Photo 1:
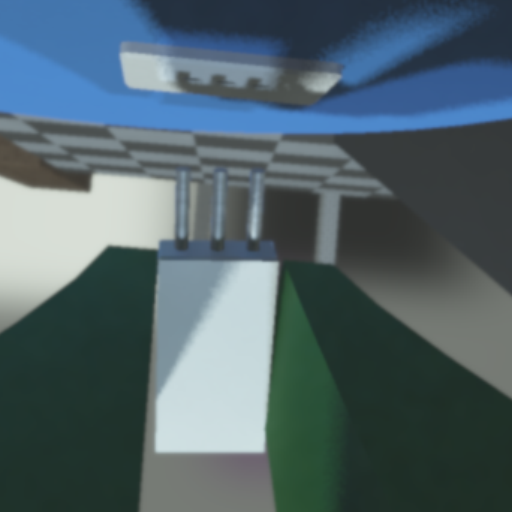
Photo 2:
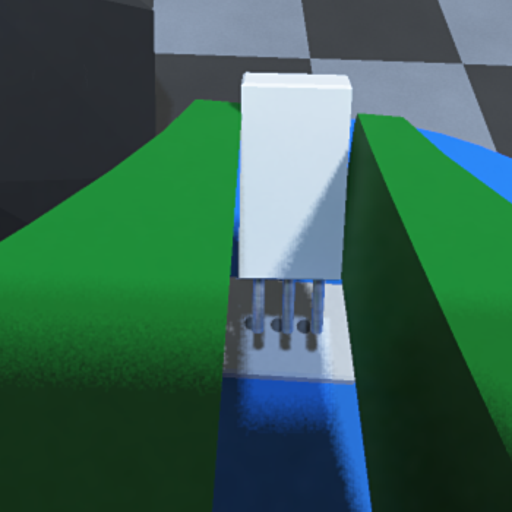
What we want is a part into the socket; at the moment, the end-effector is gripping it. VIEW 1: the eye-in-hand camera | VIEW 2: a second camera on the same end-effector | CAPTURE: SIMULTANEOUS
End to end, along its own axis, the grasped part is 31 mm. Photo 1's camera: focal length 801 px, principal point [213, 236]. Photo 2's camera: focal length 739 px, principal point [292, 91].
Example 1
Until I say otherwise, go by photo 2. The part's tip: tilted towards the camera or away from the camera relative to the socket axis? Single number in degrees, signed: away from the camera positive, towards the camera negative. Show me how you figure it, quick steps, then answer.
If it were straight, the part would be seen about 31° from end-on
It's seen about 55° from end-on
Its rear end leans 55 - 31 = 24° away from the camera, so its tip points towards the camera
Answer: -24

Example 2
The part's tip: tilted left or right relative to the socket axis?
Right

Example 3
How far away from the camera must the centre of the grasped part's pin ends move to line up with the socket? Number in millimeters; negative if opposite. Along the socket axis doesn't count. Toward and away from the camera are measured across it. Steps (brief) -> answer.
Photo 2: tip at [287, 330], socket at [278, 324]
Photo 1: tip at [220, 169], socket at [226, 83]
Let g be the gap along the axis, d the offset away from photo 2's camera, and s the offset to the right in photo 2
s ≈ 1.2 mm
In photo 2 it looks -0.5 mm out along the axis: 0.52 g + 0.86 d - 0.01 s = -0.5
In photo 1 it looks 7.9 mm out along the axis: 0.98 g + 0.21 d - 0.05 s = 7.9
Solving: g = 9.5 mm, d = -6.3 mm
Answer: 6.3

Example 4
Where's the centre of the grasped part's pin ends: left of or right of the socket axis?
Right

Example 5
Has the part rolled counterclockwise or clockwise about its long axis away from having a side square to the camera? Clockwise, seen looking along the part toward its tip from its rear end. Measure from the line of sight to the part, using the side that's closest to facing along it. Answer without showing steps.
Counterclockwise
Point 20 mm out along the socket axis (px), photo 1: [209, 279]
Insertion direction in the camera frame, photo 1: [0.08, -1.00, 0.03]
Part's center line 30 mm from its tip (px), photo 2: [296, 88]
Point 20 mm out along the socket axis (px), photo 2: [295, 232]
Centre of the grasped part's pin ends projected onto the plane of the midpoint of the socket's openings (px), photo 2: [279, 370]
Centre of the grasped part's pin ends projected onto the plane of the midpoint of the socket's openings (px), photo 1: [229, 68]

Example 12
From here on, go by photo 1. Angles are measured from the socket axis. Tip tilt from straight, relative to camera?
25° toward the camera.

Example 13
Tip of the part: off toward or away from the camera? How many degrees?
Toward, 25°

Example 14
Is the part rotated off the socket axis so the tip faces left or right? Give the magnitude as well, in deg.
Left, 2°

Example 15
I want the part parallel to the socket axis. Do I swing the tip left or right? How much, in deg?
Right, 2°
